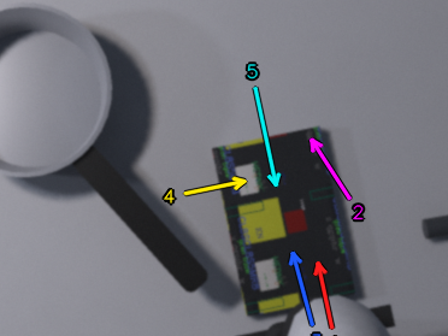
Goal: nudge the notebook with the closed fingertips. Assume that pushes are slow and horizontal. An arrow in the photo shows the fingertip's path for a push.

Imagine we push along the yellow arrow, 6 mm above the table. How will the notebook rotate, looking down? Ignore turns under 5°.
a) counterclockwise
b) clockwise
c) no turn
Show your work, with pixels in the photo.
The push goes from (185, 193) to (244, 181).
In the photo, it goes mostly right.
The center of mass is at (282, 220).
The push's line passes above the center of mass.
Pushing right, above the center of mass, turns it clockwise.
Answer: b
